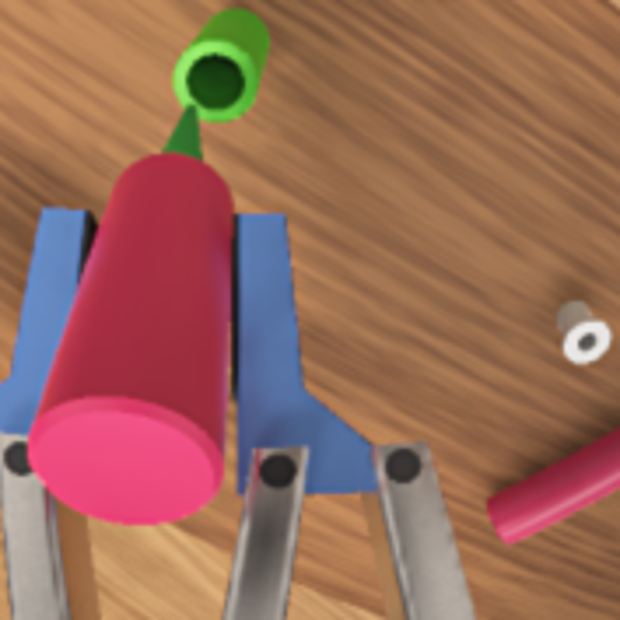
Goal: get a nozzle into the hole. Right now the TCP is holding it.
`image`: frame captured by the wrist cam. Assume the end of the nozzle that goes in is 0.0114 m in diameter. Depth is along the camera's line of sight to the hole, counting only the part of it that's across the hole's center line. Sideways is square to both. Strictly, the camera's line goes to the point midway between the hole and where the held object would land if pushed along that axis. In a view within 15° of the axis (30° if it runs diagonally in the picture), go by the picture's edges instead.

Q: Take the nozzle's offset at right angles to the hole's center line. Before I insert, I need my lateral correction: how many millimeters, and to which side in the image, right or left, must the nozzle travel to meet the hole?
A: 1.9 mm, right

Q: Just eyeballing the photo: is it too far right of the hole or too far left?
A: It's too far left.

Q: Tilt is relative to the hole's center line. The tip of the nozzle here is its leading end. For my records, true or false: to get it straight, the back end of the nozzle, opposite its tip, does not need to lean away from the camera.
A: True

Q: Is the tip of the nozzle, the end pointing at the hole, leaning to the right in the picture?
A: No

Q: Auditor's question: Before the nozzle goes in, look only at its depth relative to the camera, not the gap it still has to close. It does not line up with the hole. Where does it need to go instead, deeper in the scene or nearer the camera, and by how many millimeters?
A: Nearer the camera, 4.7 mm

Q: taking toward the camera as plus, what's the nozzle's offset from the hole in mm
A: -4.7 mm

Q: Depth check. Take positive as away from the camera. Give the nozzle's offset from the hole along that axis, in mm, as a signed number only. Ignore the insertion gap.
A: +4.7
